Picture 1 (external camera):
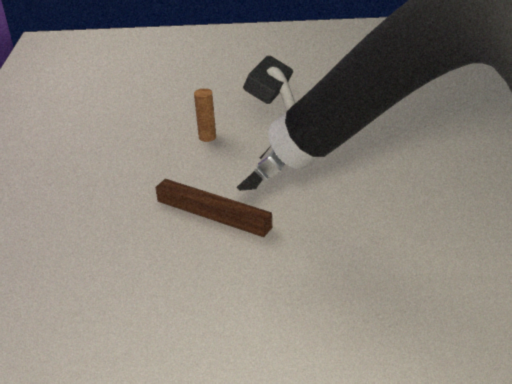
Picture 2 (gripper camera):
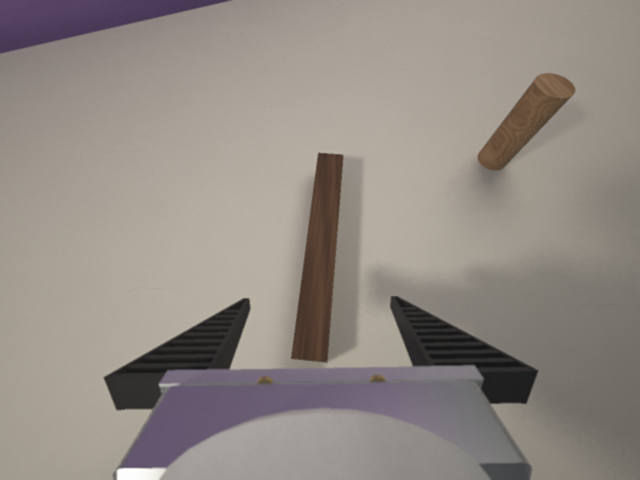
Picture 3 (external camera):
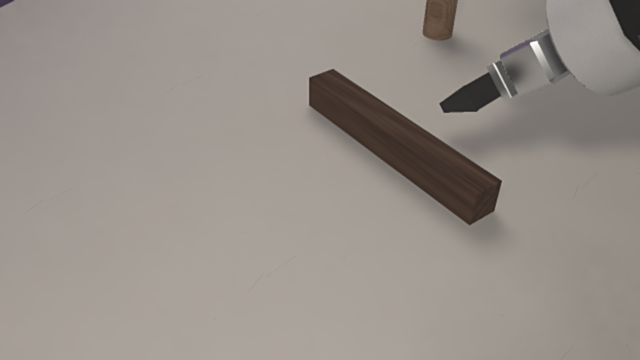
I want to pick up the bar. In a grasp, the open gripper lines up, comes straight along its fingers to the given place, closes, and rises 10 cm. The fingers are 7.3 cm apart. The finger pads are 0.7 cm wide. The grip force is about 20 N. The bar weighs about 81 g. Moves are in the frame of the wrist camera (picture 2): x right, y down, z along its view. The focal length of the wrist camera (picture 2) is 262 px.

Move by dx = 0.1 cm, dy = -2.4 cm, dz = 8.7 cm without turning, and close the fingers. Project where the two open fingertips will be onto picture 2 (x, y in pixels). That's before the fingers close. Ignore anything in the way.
(278, 250) and (364, 249)

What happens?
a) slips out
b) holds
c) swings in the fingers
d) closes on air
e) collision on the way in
b

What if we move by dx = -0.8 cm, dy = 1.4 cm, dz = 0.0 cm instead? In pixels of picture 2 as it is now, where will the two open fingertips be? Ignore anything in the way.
(234, 329) and (374, 327)

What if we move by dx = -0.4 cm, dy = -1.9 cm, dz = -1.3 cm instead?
(235, 270) and (389, 268)

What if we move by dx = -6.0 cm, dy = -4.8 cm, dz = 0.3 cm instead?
(138, 212) and (276, 210)

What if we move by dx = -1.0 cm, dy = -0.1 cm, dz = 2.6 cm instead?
(245, 291) and (363, 289)

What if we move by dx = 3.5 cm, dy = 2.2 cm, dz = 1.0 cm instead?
(318, 337) and (449, 335)

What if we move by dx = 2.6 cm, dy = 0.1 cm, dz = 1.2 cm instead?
(302, 300) and (431, 298)

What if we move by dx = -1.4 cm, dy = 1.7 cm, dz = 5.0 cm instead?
(248, 309) and (351, 308)
